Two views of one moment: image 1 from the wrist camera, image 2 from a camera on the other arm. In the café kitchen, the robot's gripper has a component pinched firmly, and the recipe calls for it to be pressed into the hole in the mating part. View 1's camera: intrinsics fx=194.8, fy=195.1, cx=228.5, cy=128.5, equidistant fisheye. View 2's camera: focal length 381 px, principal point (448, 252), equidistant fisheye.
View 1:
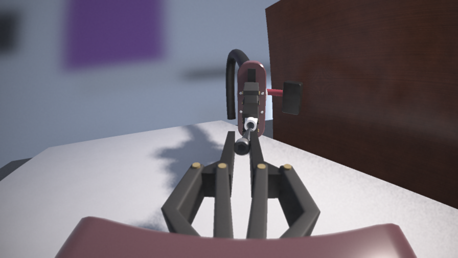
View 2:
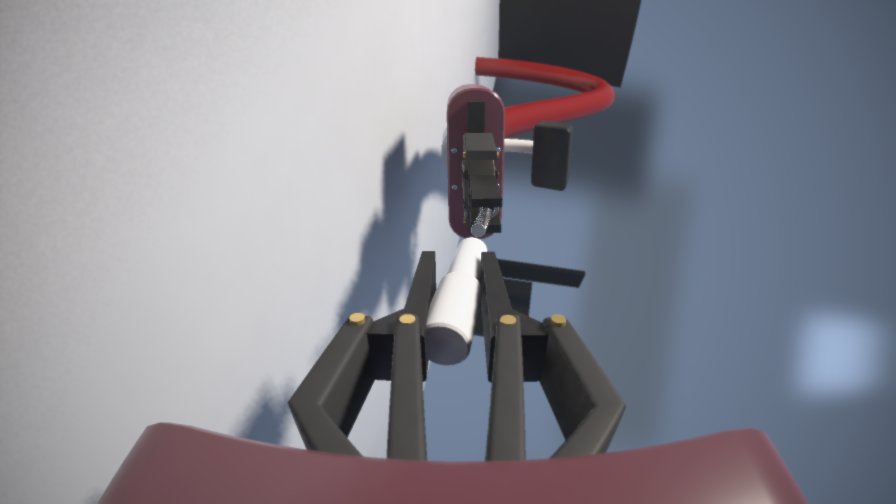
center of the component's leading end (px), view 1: (250, 131)
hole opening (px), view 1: (250, 125)
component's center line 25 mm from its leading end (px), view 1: (246, 137)
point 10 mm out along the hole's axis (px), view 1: (250, 127)
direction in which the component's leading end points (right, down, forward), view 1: [0.22, -0.20, 0.96]
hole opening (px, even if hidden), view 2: (472, 251)
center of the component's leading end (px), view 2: (478, 230)
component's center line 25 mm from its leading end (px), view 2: (484, 218)
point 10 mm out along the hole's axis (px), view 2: (474, 243)
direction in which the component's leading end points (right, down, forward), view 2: [-0.22, 0.34, -0.92]
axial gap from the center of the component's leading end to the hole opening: 26 mm
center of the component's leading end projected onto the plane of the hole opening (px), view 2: (471, 250)
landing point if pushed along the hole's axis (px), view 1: (250, 126)

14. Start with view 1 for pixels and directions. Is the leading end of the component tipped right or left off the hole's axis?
right

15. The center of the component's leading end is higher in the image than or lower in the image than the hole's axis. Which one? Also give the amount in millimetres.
0 mm

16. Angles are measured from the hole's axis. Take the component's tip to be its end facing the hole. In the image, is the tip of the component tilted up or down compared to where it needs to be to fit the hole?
down

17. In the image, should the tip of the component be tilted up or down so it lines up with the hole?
up
